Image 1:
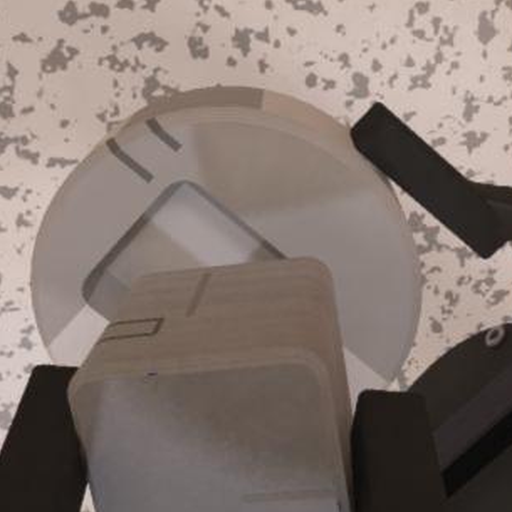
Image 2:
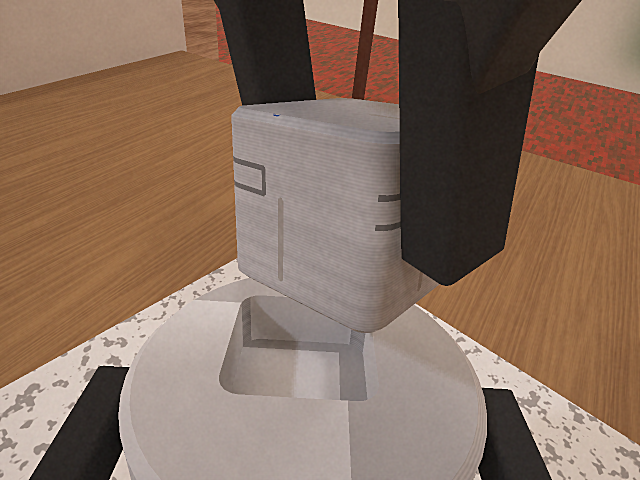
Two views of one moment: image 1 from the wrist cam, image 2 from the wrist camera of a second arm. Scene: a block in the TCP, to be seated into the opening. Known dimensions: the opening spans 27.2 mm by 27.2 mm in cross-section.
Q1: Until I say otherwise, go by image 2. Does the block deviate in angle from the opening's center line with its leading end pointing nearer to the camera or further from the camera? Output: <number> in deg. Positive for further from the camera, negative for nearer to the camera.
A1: -5

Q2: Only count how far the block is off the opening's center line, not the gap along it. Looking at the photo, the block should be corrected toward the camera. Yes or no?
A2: No

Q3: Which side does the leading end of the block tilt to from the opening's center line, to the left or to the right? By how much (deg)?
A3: 1 degree right

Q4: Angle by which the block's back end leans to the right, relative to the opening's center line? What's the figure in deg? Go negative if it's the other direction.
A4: -1

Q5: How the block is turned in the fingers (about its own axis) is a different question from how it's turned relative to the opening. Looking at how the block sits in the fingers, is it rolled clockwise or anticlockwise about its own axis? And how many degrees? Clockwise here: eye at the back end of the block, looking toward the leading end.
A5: 14 degrees anticlockwise

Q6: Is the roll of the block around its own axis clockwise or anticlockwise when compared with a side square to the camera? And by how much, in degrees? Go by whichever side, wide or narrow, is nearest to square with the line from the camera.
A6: 35 degrees clockwise
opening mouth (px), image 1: (193, 287)
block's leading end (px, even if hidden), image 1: (244, 354)
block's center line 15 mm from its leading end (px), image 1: (225, 425)
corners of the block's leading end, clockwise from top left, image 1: (138, 278), (322, 259), (347, 428), (172, 441)
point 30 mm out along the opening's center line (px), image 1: (160, 407)
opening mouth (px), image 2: (302, 340)
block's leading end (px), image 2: (348, 271)
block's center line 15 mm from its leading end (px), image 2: (355, 177)
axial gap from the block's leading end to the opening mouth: 20.0 mm
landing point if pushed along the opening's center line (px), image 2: (338, 366)
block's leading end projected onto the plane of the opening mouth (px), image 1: (251, 282)
